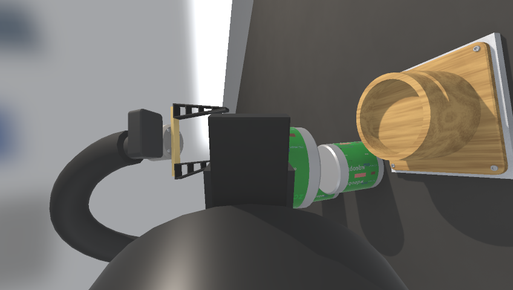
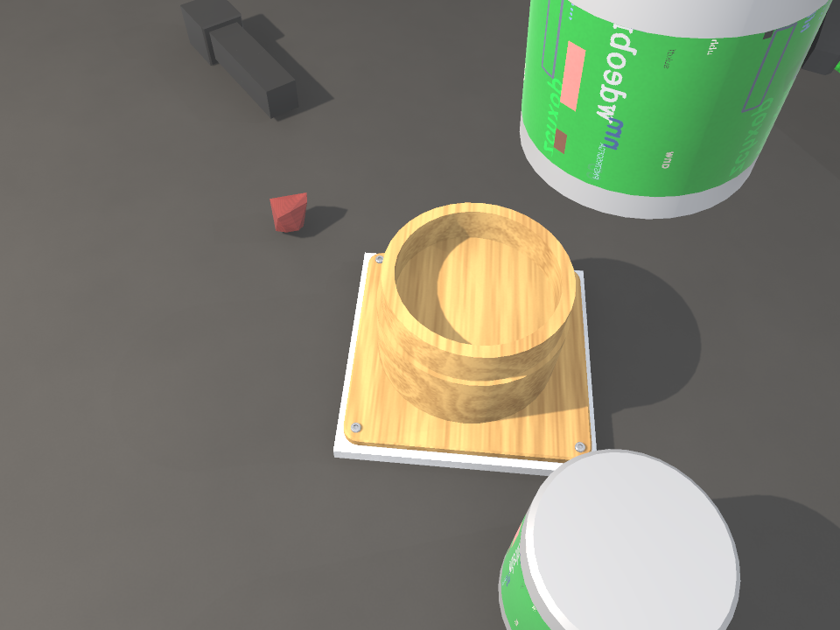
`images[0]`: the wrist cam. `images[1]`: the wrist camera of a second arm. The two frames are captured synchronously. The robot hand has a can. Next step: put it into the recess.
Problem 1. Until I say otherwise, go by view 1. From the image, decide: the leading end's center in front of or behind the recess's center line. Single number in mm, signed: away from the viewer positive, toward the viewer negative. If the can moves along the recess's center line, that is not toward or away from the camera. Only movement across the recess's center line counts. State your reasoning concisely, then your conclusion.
View 1: leading end at (301, 166), recess at (386, 117)
View 2: leading end at (633, 138), recess at (478, 274)
Let g be the gap along the axis, d the offset away from view 1's camera, and s the offset downward in view 1
s ≈ 36.5 mm
In view 1 it looks 62.0 mm out along the axis: 0.69 g + 0.72 d - 0.08 s = 62.0
In view 2 it looks 45.9 mm out along the axis: 0.62 g - 0.78 d + 0.06 s = 45.9
Solving: g = 83.4 mm, d = 10.2 mm
Answer: 10.2

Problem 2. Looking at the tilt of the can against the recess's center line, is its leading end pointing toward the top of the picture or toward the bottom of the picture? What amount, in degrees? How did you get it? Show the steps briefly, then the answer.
Leading end at (301, 166)
10 mm back along its center line: (290, 167)
If it were straight, that would be at (290, 168)
The difference has a component of 1.1 px toward the top of the picture
At about 1.22 px/mm, that's 1.1 / 1.22 = 0.9 mm
Its tail end leans asin(0.9 / 10) = 5° that way, so its leading end points toward the bottom of the picture
Answer: Down, 5°

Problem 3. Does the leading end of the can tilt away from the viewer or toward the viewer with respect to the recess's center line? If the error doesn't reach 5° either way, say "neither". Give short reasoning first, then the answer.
If it were straight, the can would be seen about 63° from end-on
It's seen about 64° from end-on
Its tail end leans 64 - 63 = 1° away from the viewer, so its leading end points toward the viewer
Answer: neither
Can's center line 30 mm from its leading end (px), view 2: (658, 46)
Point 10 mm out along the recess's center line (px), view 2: (481, 258)
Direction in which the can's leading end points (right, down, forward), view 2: [0.05, 0.56, 0.82]
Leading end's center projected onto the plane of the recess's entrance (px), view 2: (570, 304)
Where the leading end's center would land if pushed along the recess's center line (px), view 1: (381, 157)

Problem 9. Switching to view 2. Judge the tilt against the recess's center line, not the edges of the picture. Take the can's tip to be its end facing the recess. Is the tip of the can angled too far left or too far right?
Too far right

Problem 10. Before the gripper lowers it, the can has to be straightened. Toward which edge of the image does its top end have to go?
Right

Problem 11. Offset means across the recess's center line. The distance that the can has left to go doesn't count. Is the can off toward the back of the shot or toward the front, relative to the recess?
Toward the front

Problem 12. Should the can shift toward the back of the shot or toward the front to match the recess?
Toward the back
